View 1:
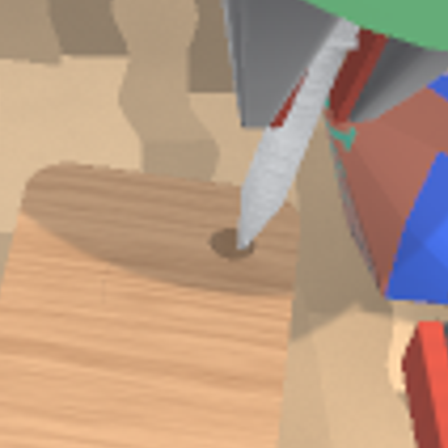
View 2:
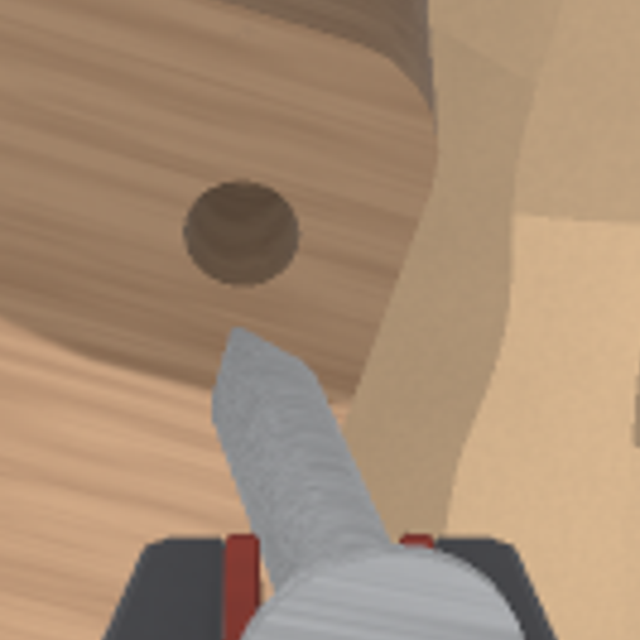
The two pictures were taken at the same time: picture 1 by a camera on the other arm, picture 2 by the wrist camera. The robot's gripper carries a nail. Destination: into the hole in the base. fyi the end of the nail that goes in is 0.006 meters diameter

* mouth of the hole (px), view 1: (232, 243)
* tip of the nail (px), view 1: (241, 247)
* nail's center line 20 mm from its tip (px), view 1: (289, 129)
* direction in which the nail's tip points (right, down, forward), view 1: [-0.18, 0.71, 0.68]
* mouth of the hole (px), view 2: (241, 234)
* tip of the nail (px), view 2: (238, 334)
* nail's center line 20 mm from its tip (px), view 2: (305, 500)
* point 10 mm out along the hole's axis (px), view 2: (236, 321)
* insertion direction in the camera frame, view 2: [0.00, -0.61, 0.79]
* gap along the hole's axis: 3.4 mm
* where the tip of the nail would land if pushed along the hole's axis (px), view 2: (239, 304)
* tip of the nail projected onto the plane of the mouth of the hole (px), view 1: (238, 265)
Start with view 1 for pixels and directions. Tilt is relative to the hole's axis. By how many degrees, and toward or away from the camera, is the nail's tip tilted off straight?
8 degrees, toward the camera.
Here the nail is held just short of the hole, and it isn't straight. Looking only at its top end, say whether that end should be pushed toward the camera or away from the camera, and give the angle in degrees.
Toward the camera, 8°
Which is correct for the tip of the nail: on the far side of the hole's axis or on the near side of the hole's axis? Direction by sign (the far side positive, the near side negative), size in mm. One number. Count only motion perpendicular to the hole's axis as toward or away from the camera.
-4.2
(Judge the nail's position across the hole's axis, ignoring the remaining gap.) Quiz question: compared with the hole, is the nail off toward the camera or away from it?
Toward it
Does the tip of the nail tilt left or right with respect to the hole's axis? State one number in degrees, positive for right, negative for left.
-9
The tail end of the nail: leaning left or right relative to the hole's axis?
right
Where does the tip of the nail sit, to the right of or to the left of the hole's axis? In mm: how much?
1.3 mm right
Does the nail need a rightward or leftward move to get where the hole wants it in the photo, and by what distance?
Leftward, 1.3 mm
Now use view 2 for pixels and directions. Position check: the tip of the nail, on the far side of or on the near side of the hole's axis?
far side
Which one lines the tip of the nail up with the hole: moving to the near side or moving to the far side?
near side
